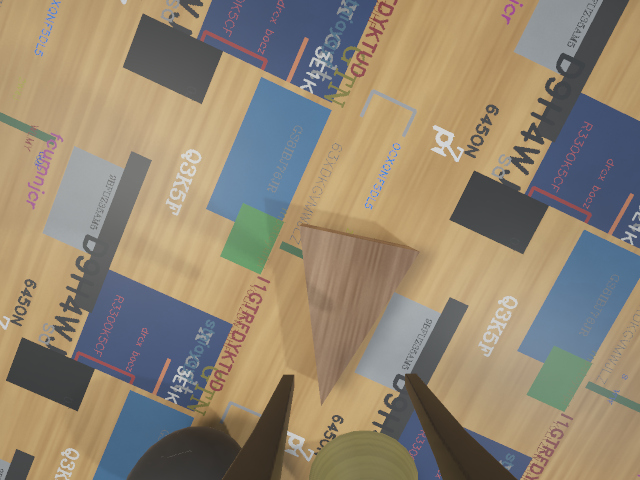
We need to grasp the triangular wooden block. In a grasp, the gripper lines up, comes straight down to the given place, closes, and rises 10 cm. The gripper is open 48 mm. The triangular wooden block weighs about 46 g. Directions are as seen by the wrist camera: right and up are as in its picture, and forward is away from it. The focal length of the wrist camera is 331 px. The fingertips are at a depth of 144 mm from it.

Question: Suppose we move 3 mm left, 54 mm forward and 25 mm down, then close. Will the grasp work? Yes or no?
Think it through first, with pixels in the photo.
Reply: Open fingertips: (296, 383) and (376, 382)
Their height above the table: 11 mm
Way in: clear.
The fingers overlap it by 13 mm from their tips.
Width at the pads: 6 mm
Once gripped, the pads press on it about 20° from head-on.
Weight: about 46 g
Center of mass: (344, 290), 58 mm horizontally from the middle of where it's gripped
The pads can hold that.
Answer: Yes
